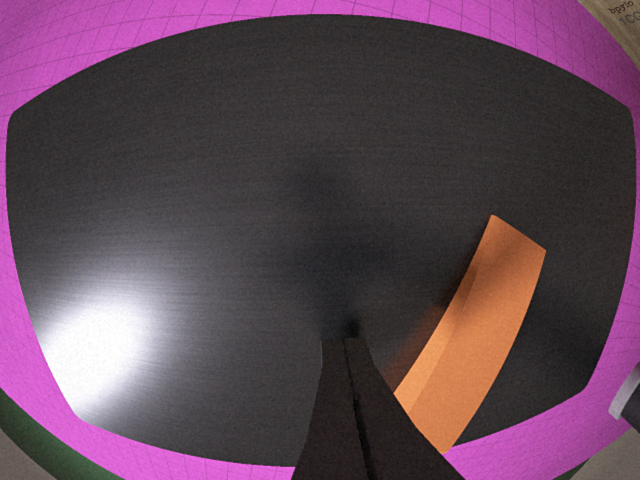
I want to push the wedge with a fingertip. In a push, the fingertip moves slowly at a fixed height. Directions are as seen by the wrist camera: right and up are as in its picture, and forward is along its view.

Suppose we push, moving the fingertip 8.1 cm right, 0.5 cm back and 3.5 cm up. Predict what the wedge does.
It slides, and turns clockwise by about 25° (seen from above).

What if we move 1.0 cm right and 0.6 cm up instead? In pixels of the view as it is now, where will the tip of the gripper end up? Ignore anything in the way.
(366, 340)

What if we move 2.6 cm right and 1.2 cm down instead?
(399, 374)

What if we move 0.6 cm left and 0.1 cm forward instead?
(328, 353)
